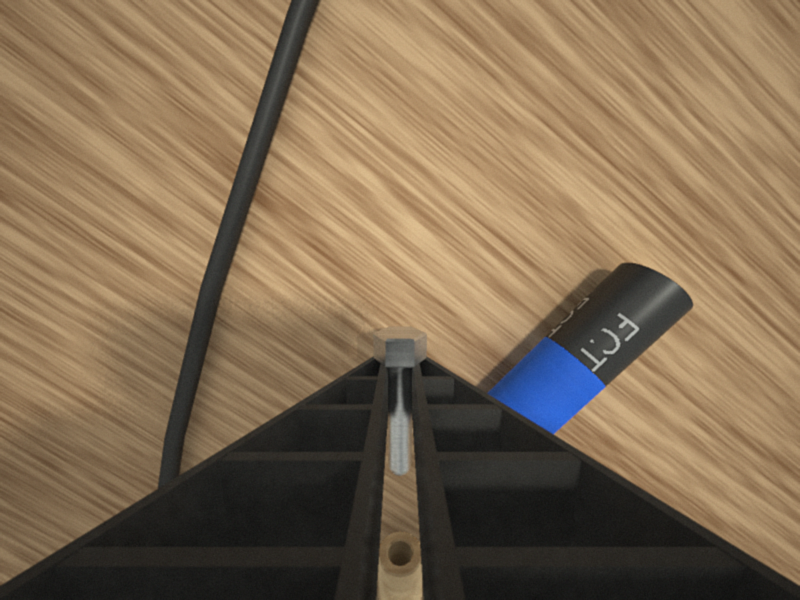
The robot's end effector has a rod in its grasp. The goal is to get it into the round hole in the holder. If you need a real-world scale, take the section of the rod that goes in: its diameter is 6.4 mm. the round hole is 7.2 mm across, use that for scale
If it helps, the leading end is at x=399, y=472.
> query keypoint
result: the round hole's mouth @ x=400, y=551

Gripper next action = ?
It's lined up and straight, so push it straight in.
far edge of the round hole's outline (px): x=400, y=539
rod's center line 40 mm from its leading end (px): x=400, y=332
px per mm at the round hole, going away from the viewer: 3.5
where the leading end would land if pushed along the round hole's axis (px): x=399, y=551
